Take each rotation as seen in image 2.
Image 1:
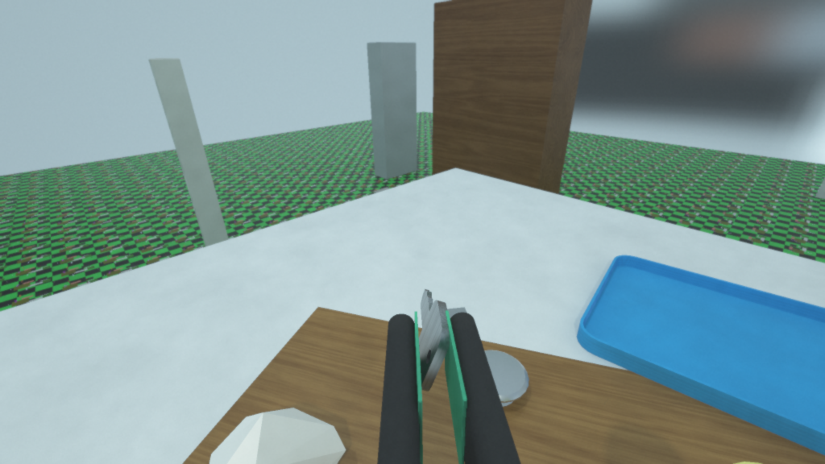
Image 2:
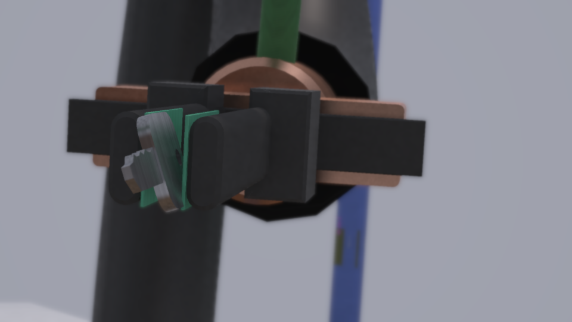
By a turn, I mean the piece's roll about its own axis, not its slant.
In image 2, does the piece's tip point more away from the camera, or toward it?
toward

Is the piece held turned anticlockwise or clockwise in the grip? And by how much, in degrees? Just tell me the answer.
20° anticlockwise
